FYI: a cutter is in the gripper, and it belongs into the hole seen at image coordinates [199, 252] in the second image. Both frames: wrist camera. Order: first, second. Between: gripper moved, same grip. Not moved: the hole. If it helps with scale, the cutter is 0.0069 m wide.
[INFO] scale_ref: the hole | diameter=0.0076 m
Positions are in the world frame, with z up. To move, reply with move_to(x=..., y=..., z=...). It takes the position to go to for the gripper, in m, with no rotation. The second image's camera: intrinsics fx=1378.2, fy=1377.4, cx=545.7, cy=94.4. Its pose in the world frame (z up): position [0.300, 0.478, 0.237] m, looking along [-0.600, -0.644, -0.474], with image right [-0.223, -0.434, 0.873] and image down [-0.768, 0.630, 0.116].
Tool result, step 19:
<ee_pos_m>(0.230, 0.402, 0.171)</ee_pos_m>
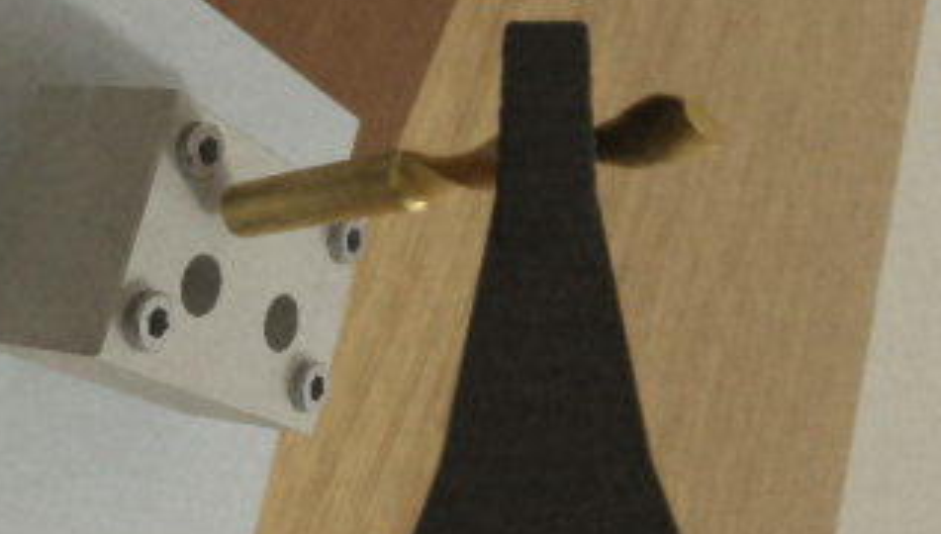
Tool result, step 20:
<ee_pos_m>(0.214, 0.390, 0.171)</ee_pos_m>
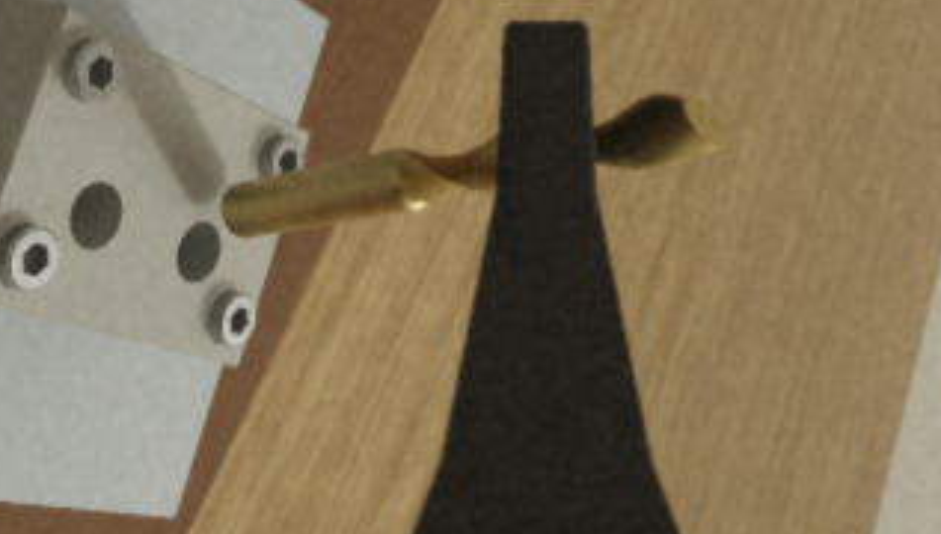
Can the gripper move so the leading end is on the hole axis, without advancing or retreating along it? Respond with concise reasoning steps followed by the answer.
Now at (0.214, 0.390, 0.171)
Move by (-0.002, 0.006, 0.000)
x: 0.214 - 0.002 = 0.212
y: 0.390 + 0.006 = 0.396
z: 0.171 + 0.000 = 0.171
Answer: move_to(x=0.212, y=0.396, z=0.171)
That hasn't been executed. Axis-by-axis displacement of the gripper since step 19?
(-0.016, -0.012, 0.000)
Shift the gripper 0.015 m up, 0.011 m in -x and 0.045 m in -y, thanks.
move_to(x=0.203, y=0.345, z=0.186)
